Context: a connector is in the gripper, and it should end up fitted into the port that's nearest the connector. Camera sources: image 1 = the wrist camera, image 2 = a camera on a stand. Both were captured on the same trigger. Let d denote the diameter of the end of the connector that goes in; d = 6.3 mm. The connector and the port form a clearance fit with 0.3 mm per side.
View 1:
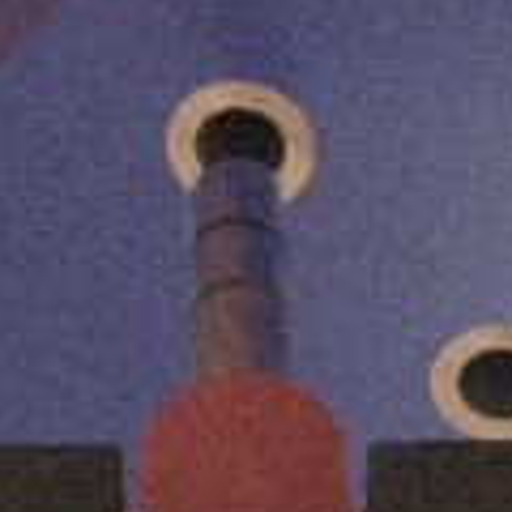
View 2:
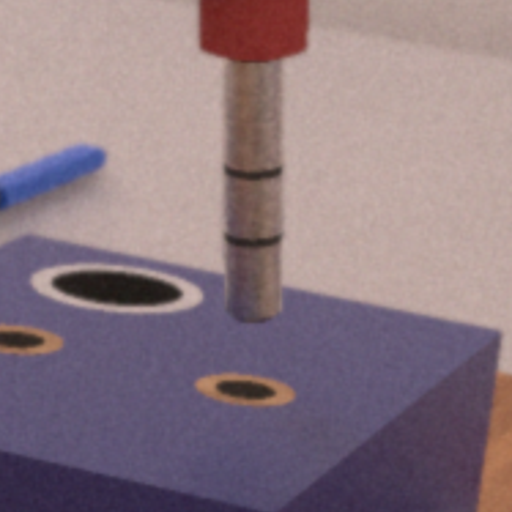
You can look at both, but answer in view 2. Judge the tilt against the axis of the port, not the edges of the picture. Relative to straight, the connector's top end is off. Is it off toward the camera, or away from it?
toward
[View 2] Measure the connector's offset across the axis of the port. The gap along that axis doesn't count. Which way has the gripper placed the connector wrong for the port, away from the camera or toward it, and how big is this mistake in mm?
Toward the camera, 2.0 mm.
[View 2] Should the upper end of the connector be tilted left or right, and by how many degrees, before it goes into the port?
Right, 6 degrees
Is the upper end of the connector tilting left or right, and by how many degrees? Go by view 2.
Left, 6 degrees
